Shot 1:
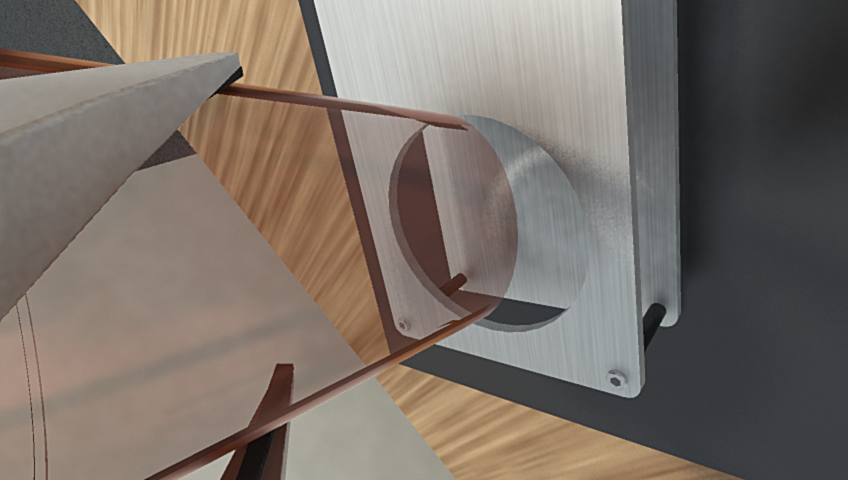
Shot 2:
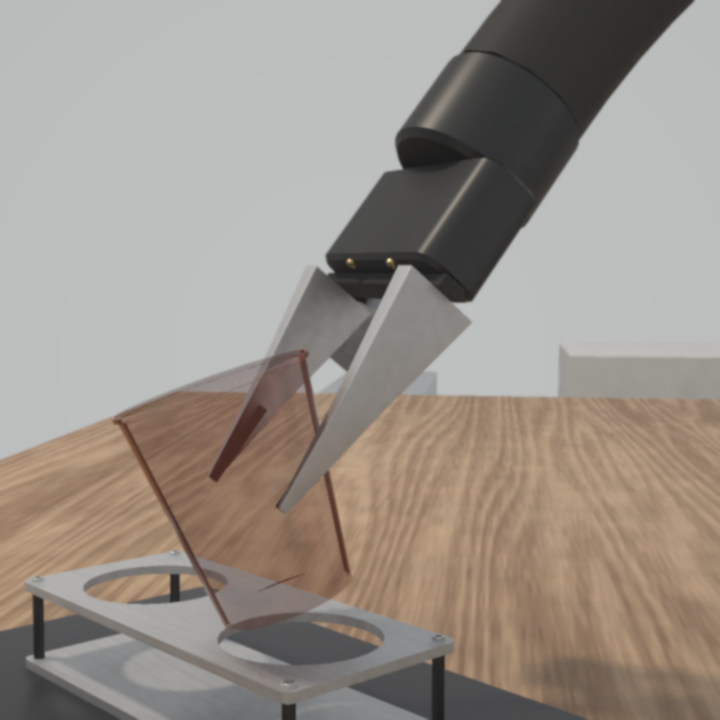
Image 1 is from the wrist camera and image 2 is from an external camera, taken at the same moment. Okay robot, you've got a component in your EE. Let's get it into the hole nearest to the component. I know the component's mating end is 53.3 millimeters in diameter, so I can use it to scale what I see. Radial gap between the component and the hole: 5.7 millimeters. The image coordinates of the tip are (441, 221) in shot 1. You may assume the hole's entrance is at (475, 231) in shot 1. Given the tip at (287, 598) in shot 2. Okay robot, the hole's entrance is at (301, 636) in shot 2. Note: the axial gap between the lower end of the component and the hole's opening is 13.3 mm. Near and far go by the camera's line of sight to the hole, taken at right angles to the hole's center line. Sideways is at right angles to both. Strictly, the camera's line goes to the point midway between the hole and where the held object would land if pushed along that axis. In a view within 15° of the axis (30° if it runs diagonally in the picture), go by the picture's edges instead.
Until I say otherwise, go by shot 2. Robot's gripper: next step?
Tilt the component's rear end 19° to the right, pivoting on its tip. Move the component 5.3 mm to the right and 6.3 mm toward the viewer. Then slide it straight in.
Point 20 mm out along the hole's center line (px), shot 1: (432, 261)
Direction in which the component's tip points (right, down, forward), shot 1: [0.82, -0.16, 0.55]
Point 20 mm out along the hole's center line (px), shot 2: (301, 586)
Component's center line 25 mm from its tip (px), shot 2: (266, 539)
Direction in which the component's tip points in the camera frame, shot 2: [0.32, 0.94, 0.10]
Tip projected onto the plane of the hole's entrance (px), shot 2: (287, 632)
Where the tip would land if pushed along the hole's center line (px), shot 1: (470, 203)
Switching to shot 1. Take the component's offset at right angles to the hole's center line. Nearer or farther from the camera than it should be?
nearer
